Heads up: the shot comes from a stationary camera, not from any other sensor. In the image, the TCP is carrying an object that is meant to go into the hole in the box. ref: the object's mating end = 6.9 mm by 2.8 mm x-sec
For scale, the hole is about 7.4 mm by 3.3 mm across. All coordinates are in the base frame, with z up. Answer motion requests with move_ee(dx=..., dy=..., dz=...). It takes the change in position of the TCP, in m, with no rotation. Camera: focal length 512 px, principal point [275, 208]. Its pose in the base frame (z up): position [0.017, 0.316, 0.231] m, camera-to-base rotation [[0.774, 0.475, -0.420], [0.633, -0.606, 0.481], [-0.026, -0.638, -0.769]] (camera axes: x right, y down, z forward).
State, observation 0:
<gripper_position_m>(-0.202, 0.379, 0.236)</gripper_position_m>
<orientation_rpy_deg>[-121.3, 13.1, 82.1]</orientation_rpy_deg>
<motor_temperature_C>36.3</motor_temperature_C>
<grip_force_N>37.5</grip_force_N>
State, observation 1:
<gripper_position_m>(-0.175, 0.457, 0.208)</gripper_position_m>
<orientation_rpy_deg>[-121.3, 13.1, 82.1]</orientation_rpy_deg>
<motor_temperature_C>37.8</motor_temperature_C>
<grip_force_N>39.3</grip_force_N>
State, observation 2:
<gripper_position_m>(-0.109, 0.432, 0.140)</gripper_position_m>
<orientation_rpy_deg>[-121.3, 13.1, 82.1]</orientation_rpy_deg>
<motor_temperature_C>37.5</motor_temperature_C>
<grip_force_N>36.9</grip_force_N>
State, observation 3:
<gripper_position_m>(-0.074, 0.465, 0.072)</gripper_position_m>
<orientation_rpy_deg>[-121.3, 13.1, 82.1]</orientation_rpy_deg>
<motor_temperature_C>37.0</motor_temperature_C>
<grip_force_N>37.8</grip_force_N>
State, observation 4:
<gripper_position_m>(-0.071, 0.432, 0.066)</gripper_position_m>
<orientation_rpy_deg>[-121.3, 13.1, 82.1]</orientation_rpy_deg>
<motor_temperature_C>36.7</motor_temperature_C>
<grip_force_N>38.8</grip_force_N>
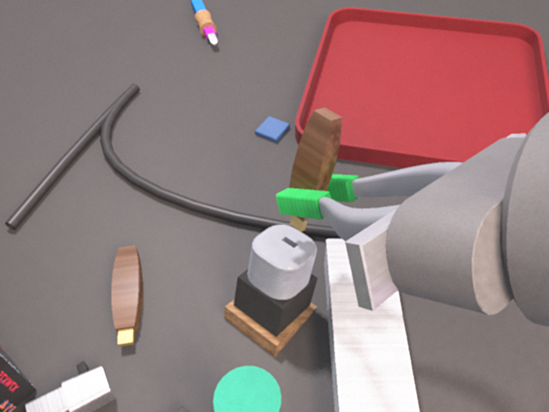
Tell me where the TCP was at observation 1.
(-0.175, 0.457, 0.208)

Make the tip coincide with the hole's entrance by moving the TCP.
move_ee(dx=-0.001, dy=-0.004, dz=-0.007)
